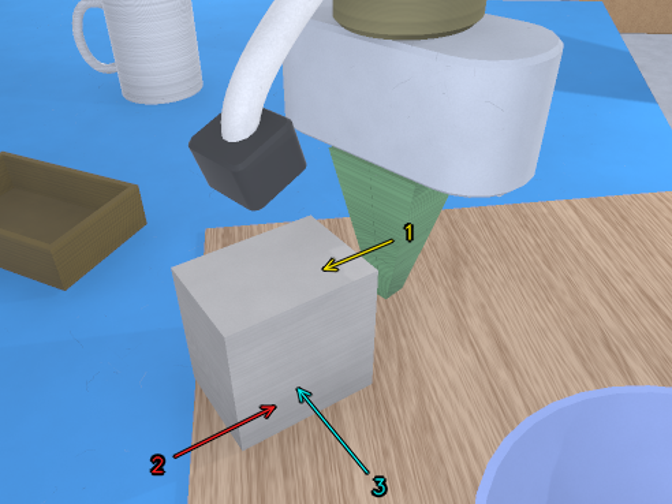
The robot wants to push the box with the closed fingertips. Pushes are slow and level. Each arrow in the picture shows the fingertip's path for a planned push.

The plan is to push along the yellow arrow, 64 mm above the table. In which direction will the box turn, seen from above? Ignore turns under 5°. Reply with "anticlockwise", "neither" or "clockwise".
neither
